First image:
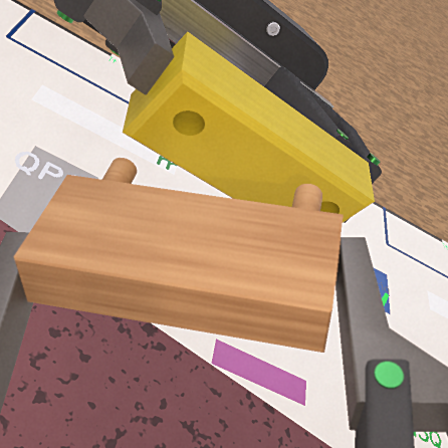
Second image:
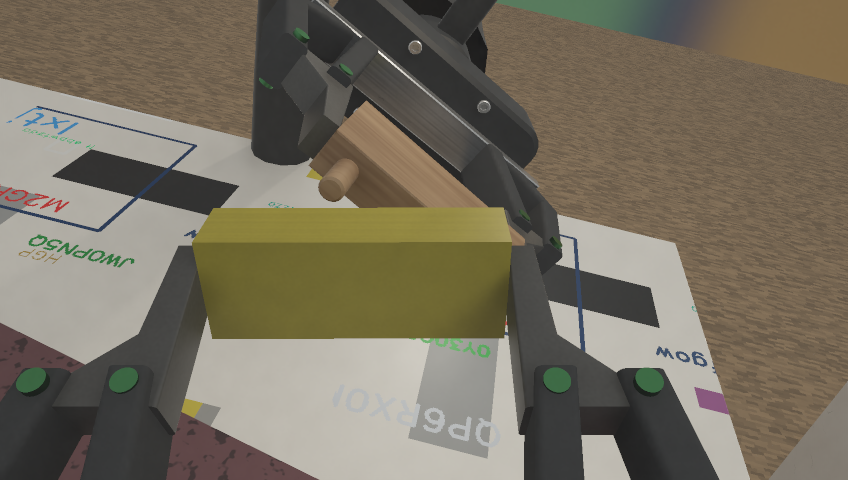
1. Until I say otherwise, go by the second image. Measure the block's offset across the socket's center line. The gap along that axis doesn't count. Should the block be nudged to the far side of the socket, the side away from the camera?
No

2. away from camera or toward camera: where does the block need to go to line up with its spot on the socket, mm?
toward camera, 4.1 mm

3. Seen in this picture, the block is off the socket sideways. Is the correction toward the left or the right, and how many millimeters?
Toward the left, 10.0 mm

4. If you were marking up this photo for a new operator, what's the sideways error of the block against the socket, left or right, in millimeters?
Right, 10.0 mm

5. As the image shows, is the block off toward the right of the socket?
Yes

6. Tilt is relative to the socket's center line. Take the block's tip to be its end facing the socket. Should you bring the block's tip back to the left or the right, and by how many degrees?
The right, 12°

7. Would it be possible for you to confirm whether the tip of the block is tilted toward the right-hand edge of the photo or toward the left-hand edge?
It is tilted toward the left-hand edge.
